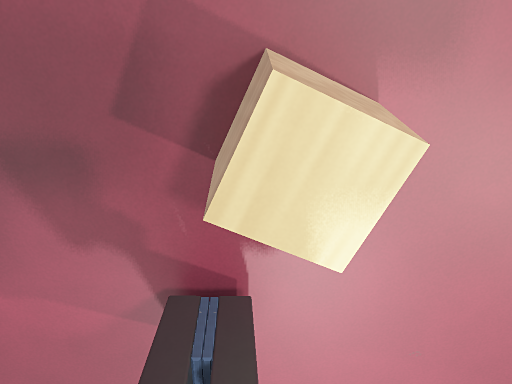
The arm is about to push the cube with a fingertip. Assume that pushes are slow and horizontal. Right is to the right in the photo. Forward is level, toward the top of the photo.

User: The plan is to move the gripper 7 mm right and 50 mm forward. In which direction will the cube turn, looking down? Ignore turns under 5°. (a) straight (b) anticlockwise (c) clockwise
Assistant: c
